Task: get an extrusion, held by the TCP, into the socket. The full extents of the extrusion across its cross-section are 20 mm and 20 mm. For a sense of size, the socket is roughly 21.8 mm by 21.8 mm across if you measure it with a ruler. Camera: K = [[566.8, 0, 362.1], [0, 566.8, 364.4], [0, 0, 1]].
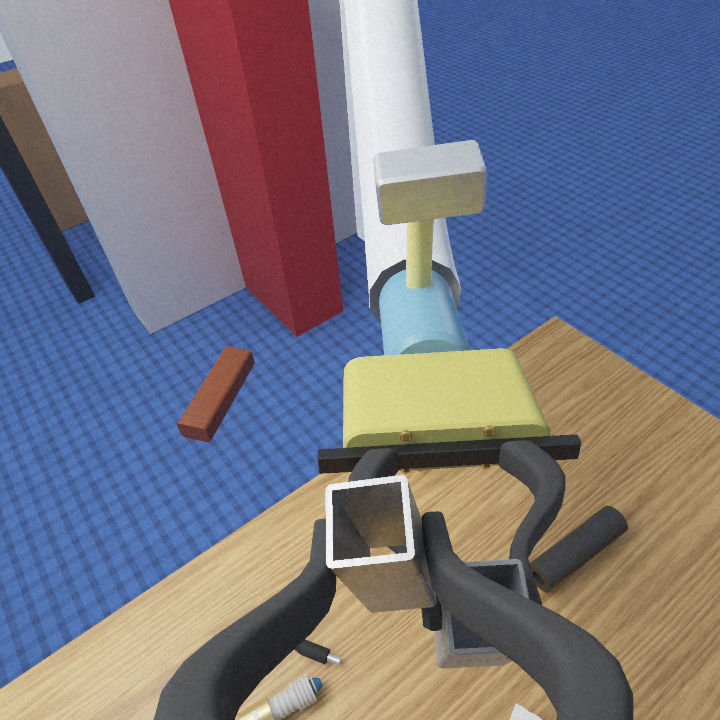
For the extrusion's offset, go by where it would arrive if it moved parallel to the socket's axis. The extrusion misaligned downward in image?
No

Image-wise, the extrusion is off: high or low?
High

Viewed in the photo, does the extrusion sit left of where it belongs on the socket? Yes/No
Yes

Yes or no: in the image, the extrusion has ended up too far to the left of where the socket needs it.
Yes

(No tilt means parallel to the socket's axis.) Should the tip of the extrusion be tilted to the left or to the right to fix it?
The tip should be tilted to the left.

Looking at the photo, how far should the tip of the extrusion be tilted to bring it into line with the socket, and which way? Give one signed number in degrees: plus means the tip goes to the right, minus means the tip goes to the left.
-9°

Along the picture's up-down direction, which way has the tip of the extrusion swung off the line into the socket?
Downward

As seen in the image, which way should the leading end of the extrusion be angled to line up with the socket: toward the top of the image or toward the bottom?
top

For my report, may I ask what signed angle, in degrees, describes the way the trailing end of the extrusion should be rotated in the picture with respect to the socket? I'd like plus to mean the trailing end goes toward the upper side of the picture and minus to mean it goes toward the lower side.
-3°
